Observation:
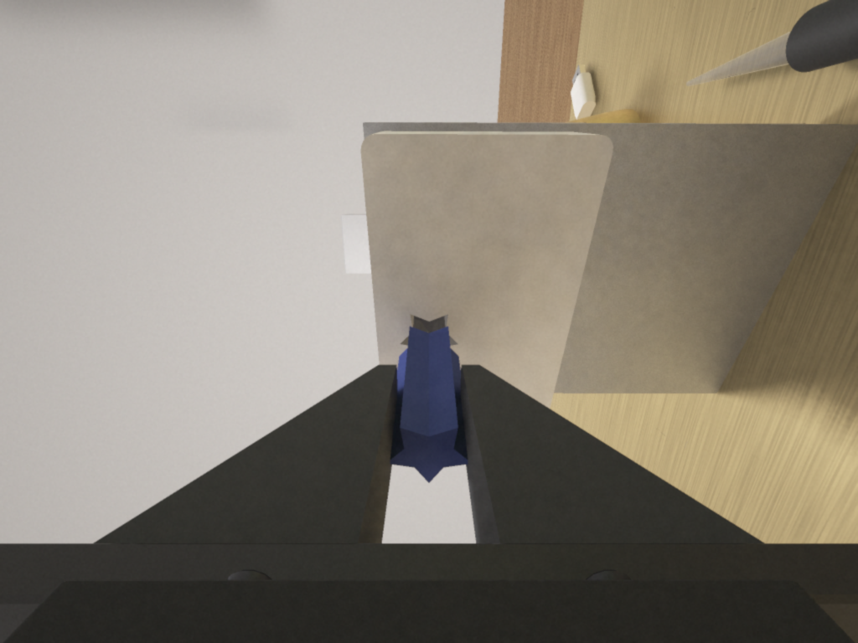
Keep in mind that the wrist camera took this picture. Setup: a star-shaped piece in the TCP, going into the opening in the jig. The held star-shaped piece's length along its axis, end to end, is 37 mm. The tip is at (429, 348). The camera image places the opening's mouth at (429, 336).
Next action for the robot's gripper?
It's lined up and straight, so push it straight in.

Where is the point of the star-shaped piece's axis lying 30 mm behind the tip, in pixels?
(429, 427)

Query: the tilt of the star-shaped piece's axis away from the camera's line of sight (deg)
35°

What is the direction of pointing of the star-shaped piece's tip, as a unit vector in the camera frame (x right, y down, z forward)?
[0.00, -0.51, 0.86]

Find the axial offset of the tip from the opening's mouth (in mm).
6.2 mm

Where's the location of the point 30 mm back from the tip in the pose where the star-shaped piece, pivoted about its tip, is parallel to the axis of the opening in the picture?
(429, 427)

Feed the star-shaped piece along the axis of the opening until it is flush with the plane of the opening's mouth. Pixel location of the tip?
(429, 336)

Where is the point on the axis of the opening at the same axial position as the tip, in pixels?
(429, 347)
